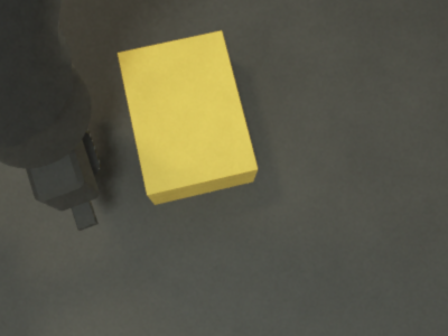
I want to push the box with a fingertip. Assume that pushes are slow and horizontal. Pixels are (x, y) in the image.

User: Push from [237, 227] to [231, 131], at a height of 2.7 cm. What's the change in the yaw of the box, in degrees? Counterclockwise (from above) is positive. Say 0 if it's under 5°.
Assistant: 24
